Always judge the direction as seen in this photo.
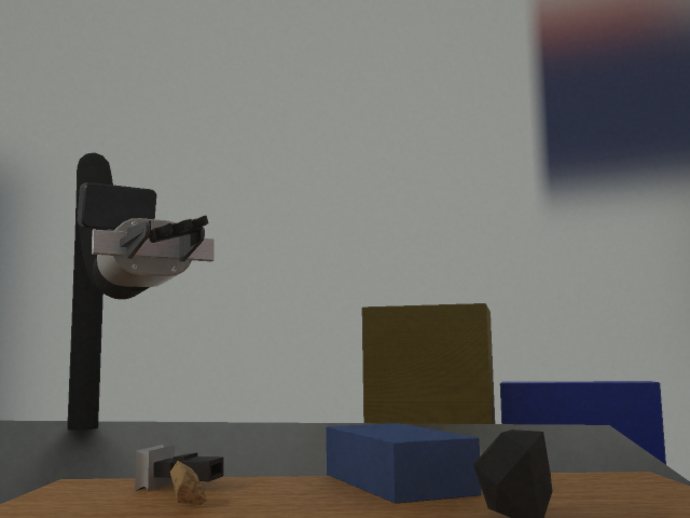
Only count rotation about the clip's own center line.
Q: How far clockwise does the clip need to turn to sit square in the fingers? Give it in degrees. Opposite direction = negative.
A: 18
